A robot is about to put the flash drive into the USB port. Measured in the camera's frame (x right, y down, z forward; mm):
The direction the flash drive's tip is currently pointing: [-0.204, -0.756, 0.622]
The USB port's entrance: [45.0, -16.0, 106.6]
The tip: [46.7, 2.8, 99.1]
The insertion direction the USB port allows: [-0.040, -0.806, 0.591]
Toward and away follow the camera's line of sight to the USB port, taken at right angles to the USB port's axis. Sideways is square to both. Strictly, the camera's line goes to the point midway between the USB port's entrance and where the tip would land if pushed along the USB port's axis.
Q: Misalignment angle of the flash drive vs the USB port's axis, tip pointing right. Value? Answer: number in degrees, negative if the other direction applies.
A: -10

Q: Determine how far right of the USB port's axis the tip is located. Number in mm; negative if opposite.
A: -2

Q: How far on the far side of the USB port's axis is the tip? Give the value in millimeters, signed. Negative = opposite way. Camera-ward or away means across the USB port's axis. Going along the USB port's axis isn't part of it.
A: 5
